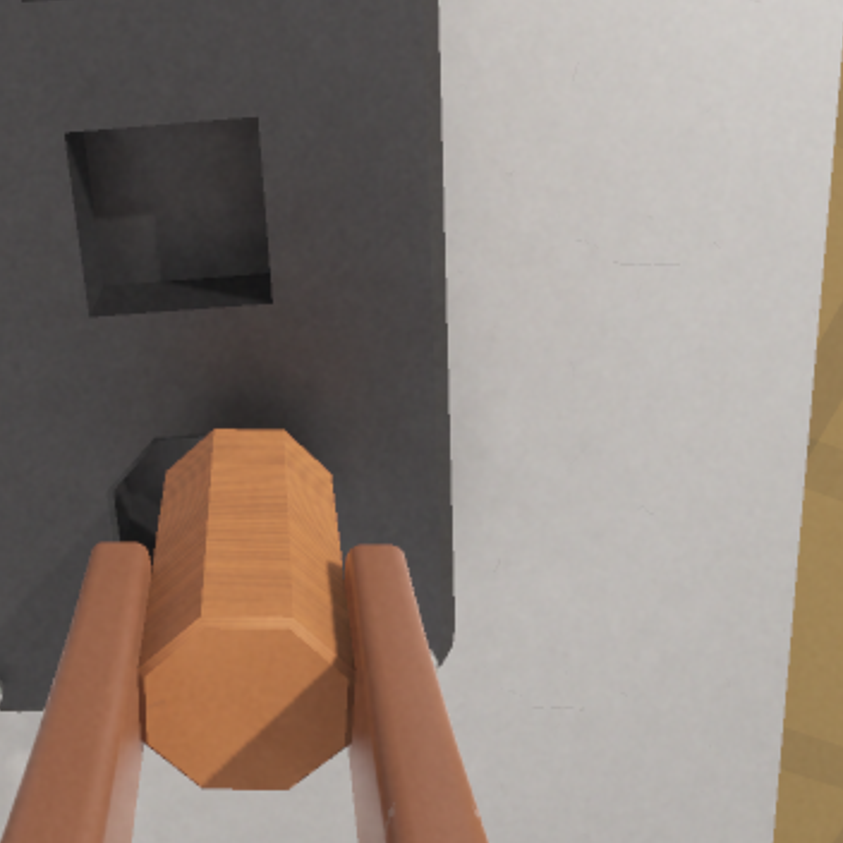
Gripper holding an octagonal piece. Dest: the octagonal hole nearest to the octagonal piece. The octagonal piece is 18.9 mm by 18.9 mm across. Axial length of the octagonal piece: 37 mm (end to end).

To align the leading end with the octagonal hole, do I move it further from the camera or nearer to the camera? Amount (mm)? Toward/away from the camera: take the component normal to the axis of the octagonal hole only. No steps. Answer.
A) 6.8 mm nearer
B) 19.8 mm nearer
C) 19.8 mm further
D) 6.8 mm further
D
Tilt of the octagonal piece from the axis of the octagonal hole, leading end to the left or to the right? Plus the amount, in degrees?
left, 1 degree
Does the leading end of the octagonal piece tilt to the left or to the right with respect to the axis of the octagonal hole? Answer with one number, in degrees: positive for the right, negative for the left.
-1
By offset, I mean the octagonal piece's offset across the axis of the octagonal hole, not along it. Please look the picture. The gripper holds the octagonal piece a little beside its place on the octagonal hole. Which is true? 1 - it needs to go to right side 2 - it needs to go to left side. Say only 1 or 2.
2
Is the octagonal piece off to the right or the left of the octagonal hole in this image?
The right
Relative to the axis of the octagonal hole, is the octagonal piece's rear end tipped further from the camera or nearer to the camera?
further
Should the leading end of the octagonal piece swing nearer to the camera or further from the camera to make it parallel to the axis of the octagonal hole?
further
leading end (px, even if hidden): [248, 499]
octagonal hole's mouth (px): [203, 520]
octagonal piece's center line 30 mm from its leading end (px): [246, 660]
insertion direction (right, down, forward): [0.02, -0.34, 0.94]
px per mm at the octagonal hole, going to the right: 8.0
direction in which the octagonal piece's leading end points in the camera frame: [0.01, -0.39, 0.92]
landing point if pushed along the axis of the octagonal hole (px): [249, 473]
